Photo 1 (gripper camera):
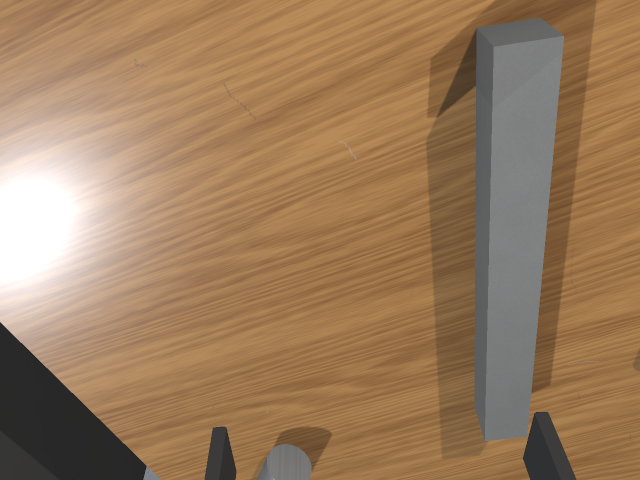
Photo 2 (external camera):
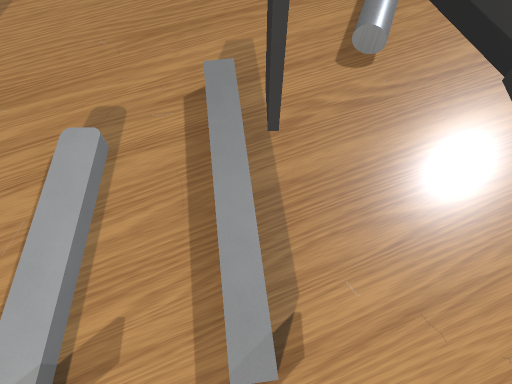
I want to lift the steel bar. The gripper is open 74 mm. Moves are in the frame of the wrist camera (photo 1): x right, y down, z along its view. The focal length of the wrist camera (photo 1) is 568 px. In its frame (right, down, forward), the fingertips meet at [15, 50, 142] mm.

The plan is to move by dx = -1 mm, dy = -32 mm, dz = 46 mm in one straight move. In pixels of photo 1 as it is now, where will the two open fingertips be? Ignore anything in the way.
[250, 300] and [473, 289]

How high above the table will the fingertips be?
31 mm

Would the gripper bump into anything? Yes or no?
No
